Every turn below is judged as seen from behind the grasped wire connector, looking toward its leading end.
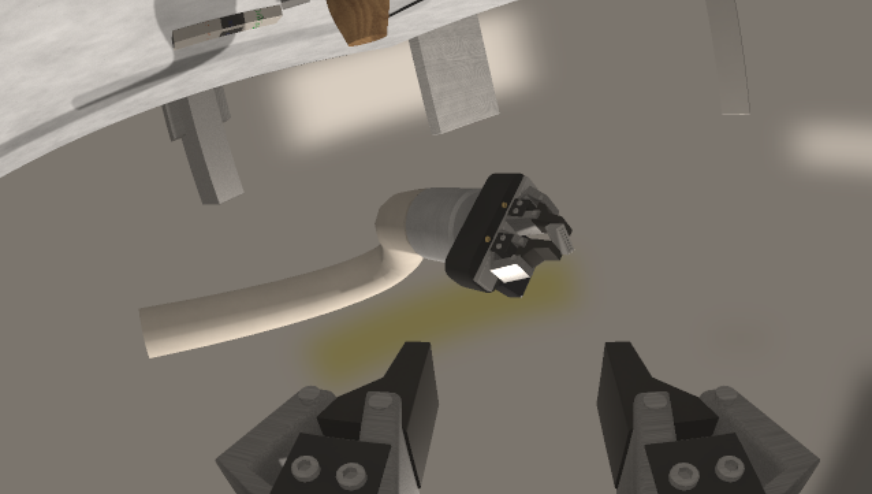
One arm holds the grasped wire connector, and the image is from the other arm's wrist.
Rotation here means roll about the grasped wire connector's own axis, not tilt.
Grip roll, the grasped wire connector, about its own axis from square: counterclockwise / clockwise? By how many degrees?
Counterclockwise, 29 degrees

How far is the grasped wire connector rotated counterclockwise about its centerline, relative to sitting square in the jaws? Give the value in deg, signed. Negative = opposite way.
29
